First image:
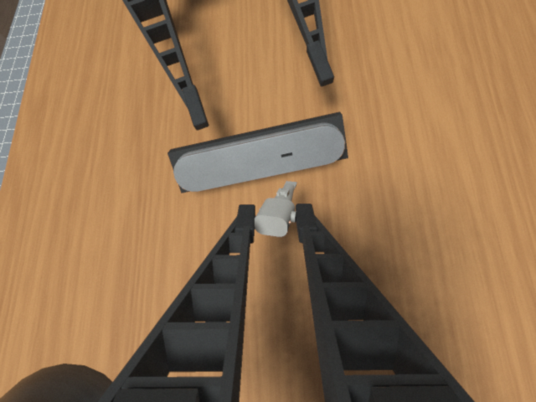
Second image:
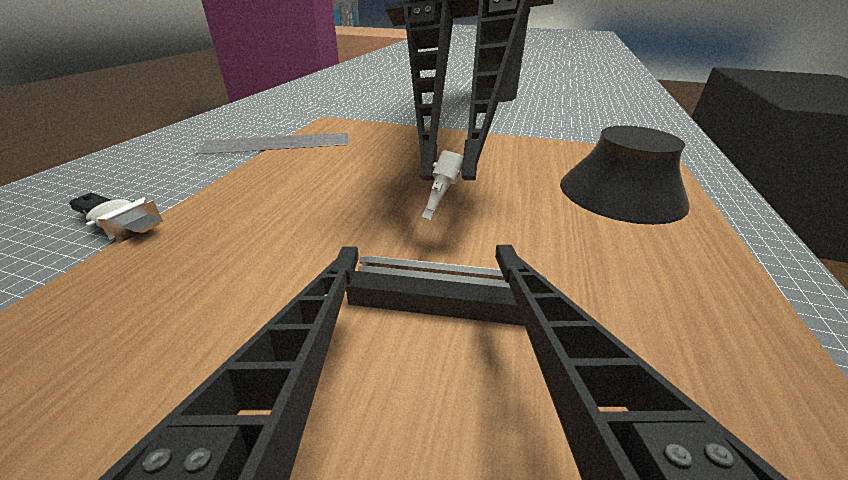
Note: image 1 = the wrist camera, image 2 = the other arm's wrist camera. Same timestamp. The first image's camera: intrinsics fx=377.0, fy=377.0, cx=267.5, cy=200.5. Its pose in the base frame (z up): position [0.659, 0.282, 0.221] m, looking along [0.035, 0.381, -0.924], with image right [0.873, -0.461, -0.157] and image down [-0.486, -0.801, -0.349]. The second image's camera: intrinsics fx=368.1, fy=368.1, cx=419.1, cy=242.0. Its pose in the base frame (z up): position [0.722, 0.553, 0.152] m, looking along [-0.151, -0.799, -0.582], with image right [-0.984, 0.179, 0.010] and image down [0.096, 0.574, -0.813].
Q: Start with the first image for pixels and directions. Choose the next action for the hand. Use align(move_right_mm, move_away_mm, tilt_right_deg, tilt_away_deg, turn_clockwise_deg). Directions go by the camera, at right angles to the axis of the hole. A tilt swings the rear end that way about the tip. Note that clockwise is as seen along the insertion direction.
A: align(-0.5, -6.5, 16, -3, -12)
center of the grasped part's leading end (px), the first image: (291, 182)
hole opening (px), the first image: (286, 155)
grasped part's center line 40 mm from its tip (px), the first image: (273, 220)
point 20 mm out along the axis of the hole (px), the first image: (288, 165)
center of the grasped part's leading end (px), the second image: (426, 218)
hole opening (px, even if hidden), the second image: (419, 263)
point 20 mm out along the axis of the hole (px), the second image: (423, 230)
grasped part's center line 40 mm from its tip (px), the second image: (450, 162)
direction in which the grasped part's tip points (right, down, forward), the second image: [-0.39, 0.90, -0.17]
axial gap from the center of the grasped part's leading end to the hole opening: 29.0 mm
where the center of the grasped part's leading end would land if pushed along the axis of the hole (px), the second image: (420, 265)
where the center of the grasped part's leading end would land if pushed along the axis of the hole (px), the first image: (289, 164)

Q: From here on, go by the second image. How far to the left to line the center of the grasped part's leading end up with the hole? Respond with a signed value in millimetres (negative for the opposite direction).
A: +0.6
